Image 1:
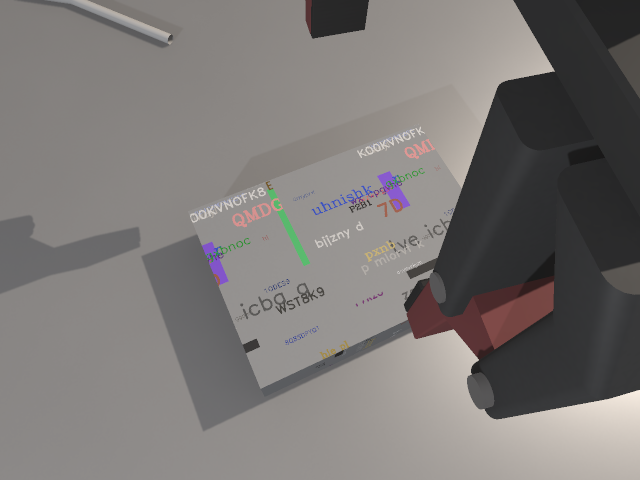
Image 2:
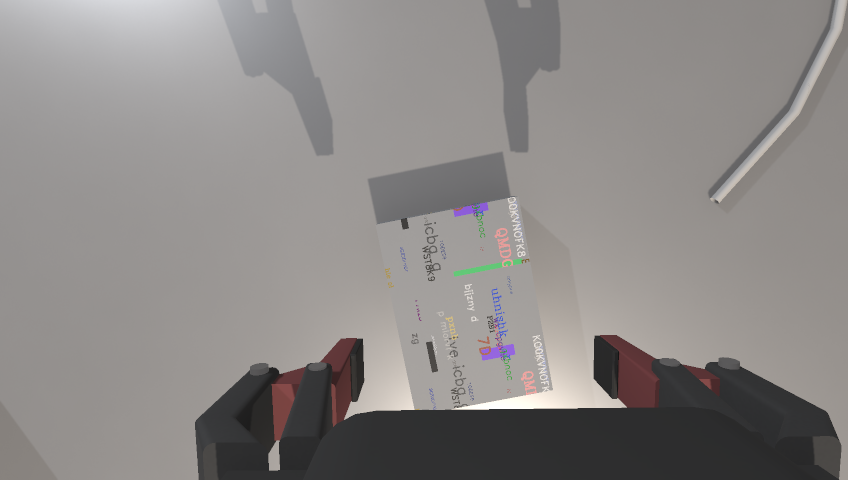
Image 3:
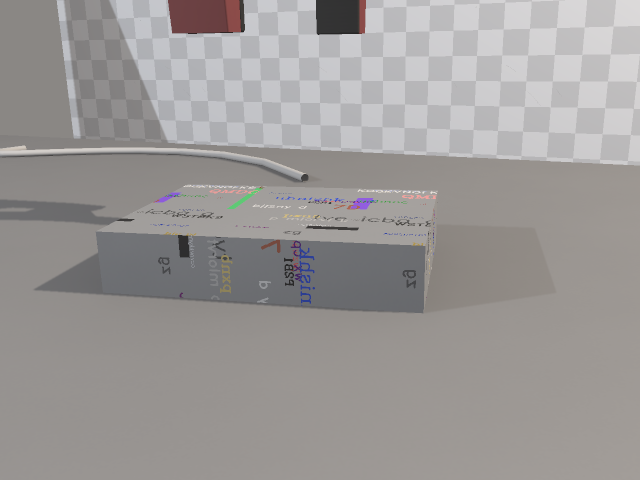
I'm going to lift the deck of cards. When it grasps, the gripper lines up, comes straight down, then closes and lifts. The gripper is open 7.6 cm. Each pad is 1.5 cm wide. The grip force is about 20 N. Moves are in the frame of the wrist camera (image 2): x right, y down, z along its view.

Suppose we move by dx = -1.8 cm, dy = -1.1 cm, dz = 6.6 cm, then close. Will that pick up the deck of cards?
No.

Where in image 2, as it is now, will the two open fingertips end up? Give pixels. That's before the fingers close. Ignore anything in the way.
[345, 299] and [502, 297]

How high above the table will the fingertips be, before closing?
0.2 cm

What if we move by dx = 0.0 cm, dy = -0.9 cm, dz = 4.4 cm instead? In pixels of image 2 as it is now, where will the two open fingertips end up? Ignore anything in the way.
[377, 311] and [553, 309]

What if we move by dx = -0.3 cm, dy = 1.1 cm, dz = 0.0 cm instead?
[354, 394] and [583, 391]
